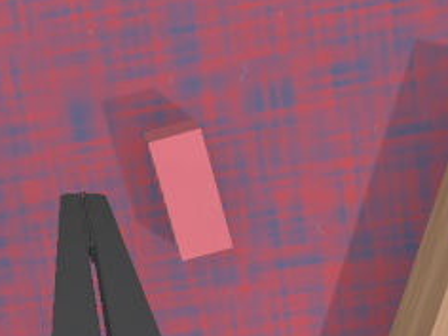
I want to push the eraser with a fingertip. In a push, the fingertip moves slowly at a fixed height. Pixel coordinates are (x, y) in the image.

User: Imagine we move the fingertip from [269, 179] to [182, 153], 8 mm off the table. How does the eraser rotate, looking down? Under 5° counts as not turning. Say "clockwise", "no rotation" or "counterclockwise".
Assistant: counterclockwise
